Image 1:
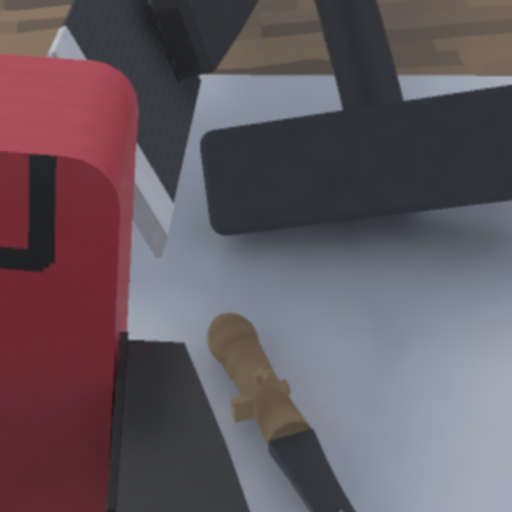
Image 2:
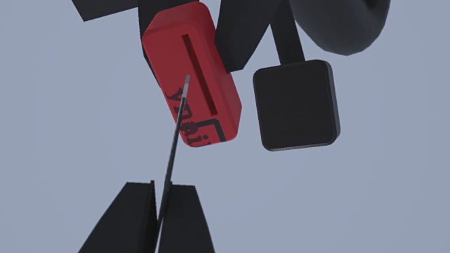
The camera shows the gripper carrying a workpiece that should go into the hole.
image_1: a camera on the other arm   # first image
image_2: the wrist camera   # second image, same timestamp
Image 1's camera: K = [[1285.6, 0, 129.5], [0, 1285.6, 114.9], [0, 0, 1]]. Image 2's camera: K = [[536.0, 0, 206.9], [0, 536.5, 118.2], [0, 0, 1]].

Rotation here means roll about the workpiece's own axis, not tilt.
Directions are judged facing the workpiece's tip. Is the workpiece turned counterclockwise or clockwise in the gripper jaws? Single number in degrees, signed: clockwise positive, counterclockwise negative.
-11
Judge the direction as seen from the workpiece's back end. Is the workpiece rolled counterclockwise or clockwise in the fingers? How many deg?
clockwise, 11°
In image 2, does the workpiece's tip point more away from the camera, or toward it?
away
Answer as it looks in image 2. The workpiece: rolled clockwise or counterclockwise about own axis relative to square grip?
clockwise
